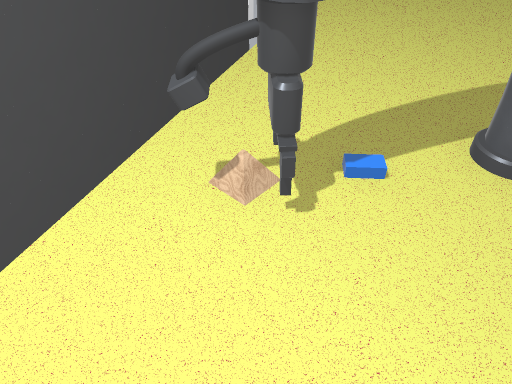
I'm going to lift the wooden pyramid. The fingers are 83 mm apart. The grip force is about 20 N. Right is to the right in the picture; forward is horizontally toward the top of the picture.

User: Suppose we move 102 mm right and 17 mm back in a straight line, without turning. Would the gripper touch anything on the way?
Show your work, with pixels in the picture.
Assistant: Path of the gripper's tip: (280, 165) to (377, 174)
Height above the table: 21 mm to 21 mm
Nothing is in the way.
Answer: No
